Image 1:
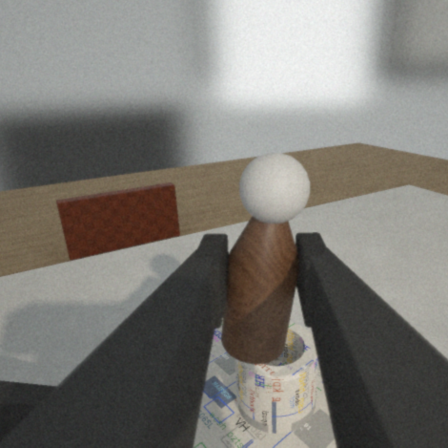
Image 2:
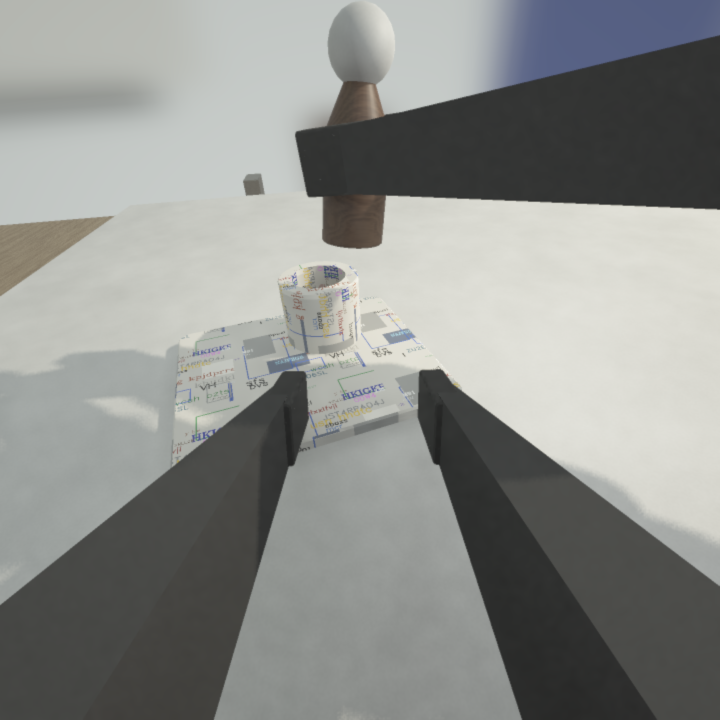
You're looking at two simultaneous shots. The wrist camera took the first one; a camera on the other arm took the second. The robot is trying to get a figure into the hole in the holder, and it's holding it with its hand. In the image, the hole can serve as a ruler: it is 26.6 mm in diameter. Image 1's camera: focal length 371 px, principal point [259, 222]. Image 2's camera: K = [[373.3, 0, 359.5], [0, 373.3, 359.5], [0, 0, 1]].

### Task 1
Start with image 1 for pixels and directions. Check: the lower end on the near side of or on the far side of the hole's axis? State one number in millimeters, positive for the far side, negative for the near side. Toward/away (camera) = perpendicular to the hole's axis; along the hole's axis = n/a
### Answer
-23.5

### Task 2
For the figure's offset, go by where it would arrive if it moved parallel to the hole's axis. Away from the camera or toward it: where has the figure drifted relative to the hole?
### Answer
Toward it

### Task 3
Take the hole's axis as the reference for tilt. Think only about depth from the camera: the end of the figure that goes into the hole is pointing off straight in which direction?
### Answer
Away from the camera

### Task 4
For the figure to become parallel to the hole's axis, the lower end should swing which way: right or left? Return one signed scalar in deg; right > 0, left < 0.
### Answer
+8
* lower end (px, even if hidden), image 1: [253, 340]
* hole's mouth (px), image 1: [276, 345]
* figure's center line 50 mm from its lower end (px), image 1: [269, 221]
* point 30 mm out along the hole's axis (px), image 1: [276, 288]
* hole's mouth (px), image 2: [317, 276]
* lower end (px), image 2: [352, 241]
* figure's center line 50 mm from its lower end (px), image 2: [359, 90]
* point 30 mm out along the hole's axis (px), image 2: [310, 211]
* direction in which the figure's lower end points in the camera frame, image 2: [-0.06, 0.86, 0.51]
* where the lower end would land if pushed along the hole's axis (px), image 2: [355, 290]
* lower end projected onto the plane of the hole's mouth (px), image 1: [254, 385]
